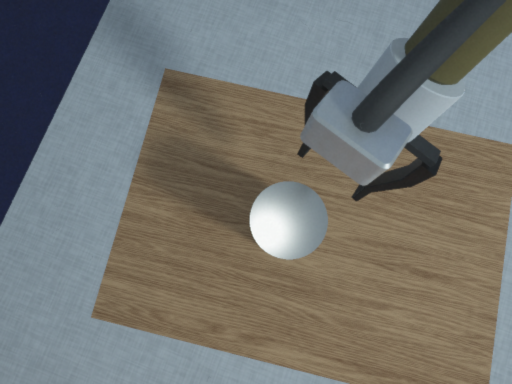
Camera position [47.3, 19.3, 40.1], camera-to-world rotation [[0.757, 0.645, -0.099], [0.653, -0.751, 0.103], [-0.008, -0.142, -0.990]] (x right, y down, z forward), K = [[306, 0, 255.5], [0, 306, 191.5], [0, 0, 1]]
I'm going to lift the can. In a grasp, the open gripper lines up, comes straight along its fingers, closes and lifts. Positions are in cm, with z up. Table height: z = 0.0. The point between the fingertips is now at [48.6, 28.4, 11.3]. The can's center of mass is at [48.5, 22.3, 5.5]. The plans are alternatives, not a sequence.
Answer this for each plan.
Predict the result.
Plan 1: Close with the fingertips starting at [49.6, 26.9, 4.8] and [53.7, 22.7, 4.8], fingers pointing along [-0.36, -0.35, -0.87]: A finger catches its edge, and pushes it aside.
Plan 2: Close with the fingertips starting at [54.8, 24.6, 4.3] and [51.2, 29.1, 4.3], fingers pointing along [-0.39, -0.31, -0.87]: The fingers miss it, and close on air.
